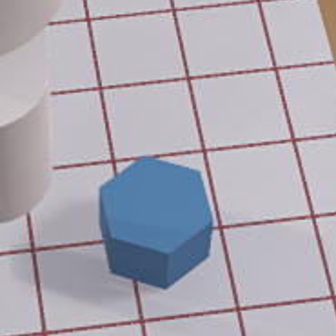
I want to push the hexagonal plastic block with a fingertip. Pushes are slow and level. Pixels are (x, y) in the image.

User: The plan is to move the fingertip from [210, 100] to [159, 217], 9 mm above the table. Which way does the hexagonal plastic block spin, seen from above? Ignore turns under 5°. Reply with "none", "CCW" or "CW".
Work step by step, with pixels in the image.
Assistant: In the image, it goes mostly down.
The center of mass is at [155, 222]. Projected to the push's height, it's at [154, 228].
The push's line passes through the center of mass.
Pushing down, through the center of mass, slides it with almost no turn.
Answer: none
